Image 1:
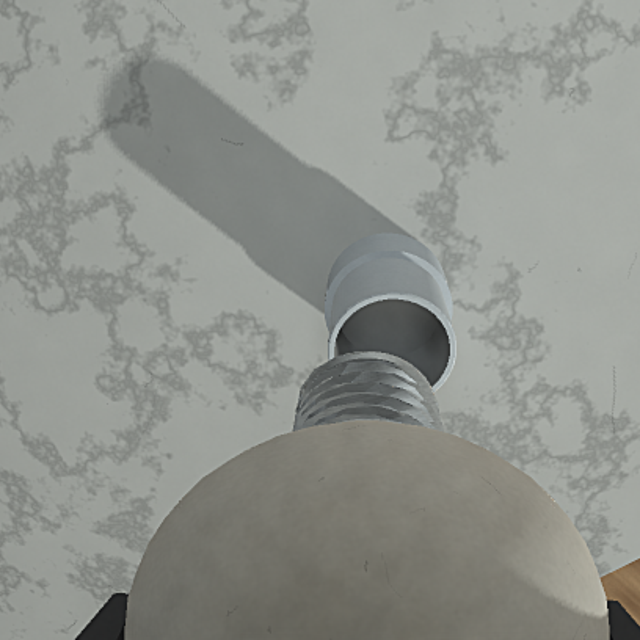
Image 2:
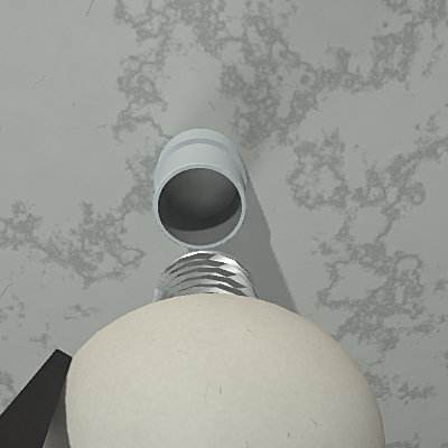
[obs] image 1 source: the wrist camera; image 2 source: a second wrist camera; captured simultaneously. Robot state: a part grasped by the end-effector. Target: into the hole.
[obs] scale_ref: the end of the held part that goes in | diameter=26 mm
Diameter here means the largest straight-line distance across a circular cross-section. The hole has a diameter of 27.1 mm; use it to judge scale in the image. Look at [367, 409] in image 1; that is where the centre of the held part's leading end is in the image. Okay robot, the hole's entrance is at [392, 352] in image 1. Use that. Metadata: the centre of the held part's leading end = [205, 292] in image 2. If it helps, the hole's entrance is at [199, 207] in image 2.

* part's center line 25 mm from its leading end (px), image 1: [367, 487]
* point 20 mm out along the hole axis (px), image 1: [395, 390]
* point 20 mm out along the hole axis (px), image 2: [199, 231]
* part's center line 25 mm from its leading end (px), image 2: [207, 344]
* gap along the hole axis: 40.7 mm
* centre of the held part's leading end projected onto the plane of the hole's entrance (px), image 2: [205, 232]
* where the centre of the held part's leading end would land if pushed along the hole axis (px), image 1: [366, 326]
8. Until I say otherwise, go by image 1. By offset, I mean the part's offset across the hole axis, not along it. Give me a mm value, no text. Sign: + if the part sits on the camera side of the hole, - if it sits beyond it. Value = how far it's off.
6.9
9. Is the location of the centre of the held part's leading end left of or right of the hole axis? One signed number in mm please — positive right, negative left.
-5.7
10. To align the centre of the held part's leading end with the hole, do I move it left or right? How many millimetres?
5.7 mm right
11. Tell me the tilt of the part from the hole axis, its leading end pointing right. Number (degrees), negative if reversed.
0
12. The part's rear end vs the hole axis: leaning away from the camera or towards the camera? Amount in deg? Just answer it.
1° away
